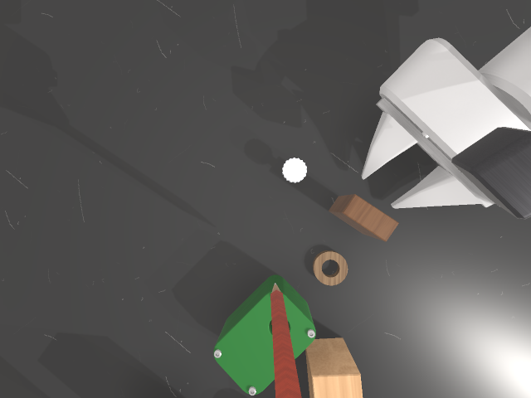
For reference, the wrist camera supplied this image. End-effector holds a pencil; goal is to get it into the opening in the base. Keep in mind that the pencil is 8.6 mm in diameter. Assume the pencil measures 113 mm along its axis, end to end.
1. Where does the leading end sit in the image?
(275, 283)
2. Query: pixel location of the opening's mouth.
(279, 327)
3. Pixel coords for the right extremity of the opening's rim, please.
(290, 328)
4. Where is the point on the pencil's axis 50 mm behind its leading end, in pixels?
(280, 328)
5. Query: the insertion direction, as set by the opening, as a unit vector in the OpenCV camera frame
[0.06, 0.03, 1.00]
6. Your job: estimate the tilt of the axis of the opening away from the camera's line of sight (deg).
31 deg
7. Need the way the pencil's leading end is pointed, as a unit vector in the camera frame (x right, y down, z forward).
[0.00, 0.00, 1.00]
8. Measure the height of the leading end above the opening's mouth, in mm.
5 mm
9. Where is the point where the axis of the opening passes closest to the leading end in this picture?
(279, 332)
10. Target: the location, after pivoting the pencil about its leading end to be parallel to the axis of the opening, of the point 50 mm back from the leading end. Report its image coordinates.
(274, 325)
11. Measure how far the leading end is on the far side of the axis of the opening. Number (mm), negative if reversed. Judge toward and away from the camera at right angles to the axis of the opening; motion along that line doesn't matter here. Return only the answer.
-33
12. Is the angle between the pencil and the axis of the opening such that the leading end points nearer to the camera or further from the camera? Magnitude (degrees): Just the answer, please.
Nearer, 1 deg
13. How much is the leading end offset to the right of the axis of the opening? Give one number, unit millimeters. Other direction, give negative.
-3
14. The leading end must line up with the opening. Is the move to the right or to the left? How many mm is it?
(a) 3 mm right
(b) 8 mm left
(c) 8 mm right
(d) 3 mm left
a
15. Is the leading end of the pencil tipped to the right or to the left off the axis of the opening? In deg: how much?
Left, 3 deg
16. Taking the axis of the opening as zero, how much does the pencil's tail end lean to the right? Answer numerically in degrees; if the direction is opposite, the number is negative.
3
